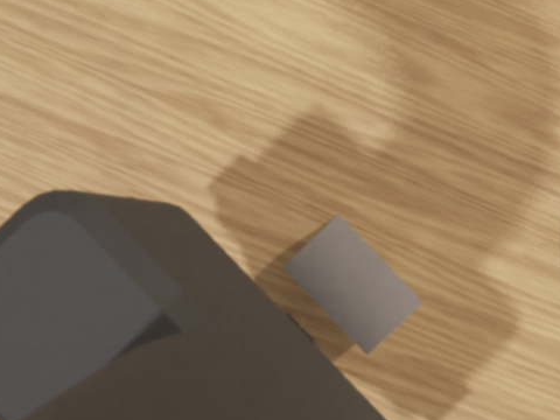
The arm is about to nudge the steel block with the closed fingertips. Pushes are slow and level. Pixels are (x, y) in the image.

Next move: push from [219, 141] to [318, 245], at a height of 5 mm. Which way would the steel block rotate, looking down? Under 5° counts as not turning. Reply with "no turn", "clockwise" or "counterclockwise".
no turn
